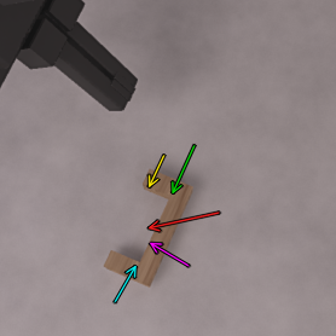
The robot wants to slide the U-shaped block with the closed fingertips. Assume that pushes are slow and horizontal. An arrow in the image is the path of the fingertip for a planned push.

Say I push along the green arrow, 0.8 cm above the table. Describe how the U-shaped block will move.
It slides along with almost no turn.

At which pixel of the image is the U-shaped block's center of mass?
[155, 230]

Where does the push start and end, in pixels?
From [194, 145] to [172, 192]
